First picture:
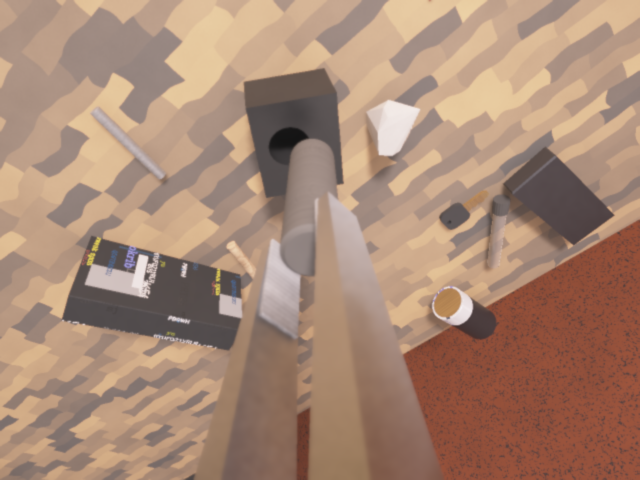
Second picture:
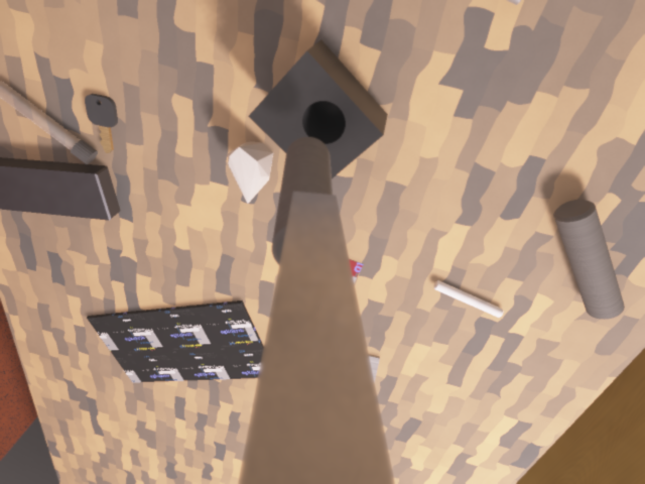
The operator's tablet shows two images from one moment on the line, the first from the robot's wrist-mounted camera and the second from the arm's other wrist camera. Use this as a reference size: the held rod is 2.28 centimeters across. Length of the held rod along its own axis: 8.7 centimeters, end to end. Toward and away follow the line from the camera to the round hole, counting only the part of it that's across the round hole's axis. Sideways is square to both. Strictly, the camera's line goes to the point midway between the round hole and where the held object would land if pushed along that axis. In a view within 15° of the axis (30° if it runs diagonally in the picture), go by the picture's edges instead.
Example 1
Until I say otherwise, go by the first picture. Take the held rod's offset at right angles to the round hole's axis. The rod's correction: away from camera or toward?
Away from the camera.
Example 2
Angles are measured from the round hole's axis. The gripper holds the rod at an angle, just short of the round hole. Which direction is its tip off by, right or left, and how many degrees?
Right, 7.0 degrees
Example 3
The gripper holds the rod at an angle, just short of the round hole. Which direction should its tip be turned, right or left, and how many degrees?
Left, 7.0 degrees
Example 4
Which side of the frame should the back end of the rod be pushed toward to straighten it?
Right
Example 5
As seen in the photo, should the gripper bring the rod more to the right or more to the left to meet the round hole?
It should bring it more to the left.
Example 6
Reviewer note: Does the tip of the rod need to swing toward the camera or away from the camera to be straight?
The tip needs to swing 9.0° toward the camera.
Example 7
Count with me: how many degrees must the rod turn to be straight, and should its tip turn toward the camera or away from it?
9.0 degrees, toward the camera.
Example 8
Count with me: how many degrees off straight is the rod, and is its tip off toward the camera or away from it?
9.0 degrees, away from the camera.
